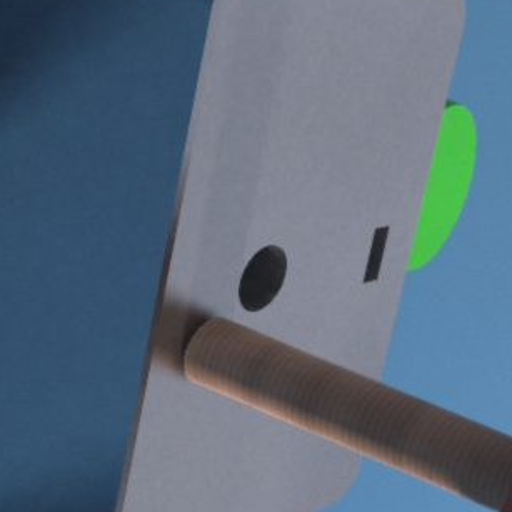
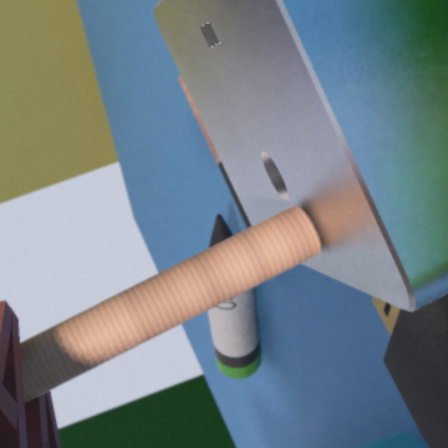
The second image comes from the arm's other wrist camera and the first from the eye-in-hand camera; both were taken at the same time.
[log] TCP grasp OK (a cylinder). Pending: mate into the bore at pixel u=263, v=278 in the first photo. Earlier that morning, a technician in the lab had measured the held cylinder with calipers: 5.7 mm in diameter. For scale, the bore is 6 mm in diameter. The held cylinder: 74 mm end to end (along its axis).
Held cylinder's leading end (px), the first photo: [206, 348]
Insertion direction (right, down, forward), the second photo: [0.89, -0.44, 0.08]
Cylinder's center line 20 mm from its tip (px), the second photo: [137, 314]
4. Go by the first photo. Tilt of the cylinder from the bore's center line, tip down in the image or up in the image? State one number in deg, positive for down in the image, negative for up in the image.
0
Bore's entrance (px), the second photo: [274, 176]
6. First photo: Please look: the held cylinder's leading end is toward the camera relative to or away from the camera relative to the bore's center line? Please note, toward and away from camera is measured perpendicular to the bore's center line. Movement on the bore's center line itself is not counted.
Toward
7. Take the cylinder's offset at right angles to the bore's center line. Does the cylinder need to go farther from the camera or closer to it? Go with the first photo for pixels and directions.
Farther from the camera, by 3.2 mm.
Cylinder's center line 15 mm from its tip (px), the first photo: [360, 413]
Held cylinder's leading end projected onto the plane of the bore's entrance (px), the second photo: [310, 227]
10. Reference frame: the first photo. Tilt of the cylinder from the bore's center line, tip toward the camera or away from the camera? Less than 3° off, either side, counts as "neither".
neither
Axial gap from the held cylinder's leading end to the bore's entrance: 0.1 mm
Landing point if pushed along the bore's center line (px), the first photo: [205, 347]
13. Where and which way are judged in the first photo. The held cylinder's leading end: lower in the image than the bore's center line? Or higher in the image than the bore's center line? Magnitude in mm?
7.1 mm lower
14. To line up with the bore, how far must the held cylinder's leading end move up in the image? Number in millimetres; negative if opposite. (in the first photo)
7.1
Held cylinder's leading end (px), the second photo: [309, 228]
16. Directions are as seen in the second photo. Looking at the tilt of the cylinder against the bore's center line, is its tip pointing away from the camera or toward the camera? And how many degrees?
0°
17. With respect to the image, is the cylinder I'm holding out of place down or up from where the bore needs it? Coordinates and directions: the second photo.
down
